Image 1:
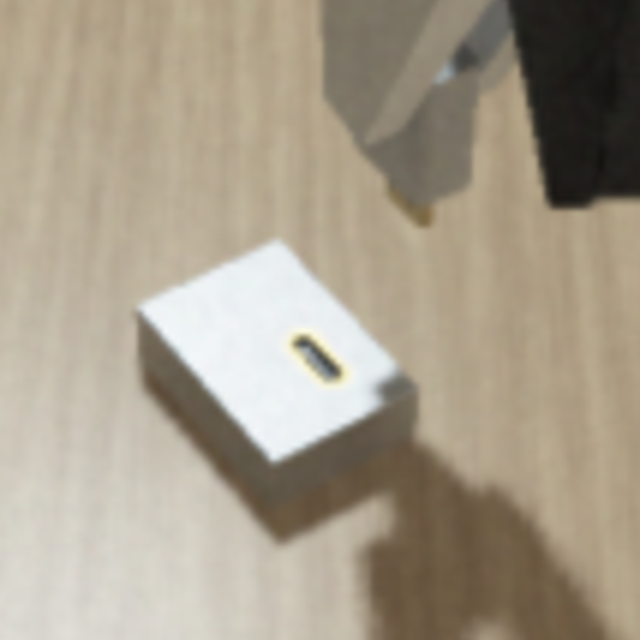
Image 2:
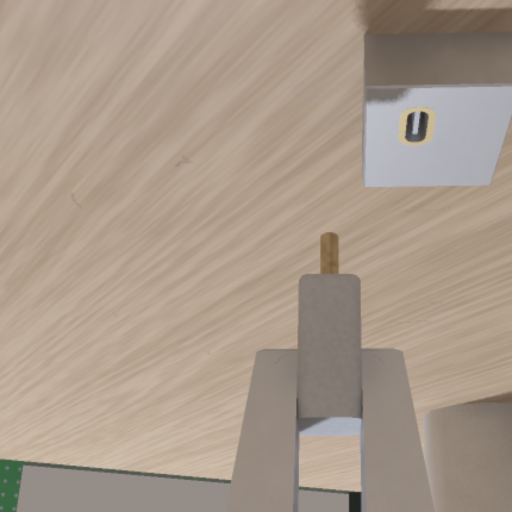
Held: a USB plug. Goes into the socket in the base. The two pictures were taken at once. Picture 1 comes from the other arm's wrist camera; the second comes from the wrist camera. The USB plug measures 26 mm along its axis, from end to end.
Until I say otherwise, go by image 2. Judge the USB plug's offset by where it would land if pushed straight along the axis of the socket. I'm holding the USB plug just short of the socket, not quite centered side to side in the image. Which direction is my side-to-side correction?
Rightward.

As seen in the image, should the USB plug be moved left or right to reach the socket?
Right

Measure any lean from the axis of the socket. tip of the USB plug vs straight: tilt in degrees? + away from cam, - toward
-2.1°

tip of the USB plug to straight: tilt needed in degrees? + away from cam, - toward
+2.1°
